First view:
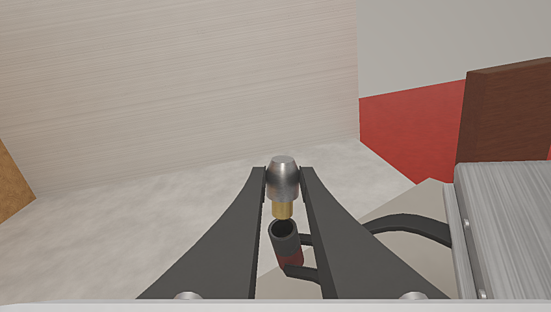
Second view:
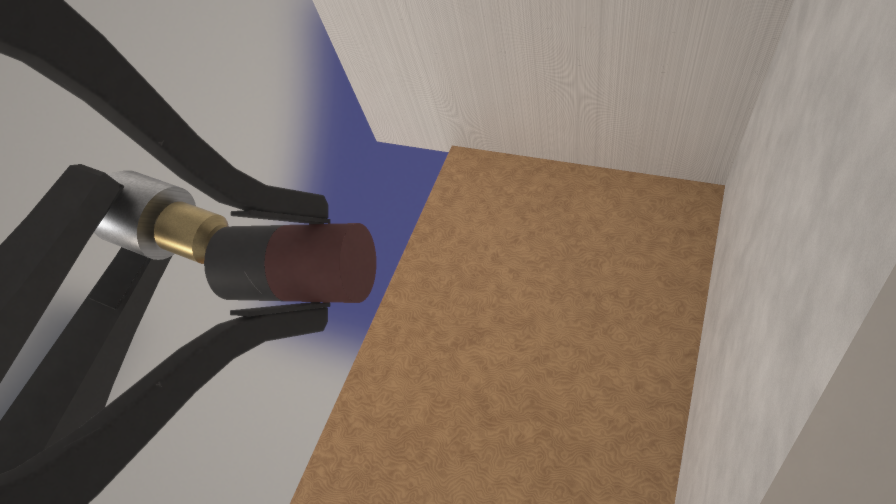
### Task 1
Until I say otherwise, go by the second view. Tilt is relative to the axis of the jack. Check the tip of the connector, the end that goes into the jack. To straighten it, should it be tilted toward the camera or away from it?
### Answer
Toward the camera
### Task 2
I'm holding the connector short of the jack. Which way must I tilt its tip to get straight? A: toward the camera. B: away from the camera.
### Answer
A
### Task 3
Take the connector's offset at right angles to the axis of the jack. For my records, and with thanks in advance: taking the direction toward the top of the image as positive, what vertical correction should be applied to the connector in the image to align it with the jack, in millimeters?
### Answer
-4.9 mm
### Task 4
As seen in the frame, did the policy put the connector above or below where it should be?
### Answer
Above
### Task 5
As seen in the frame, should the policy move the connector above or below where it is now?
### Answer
Below
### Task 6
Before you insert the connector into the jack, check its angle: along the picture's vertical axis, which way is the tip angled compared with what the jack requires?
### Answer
Down
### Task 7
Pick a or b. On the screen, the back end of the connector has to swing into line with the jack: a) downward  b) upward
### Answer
a
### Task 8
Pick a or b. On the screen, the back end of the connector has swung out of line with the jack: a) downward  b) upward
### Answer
b
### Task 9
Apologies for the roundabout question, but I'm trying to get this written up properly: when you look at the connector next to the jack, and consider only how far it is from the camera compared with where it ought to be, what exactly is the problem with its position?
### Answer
It's too far from the camera
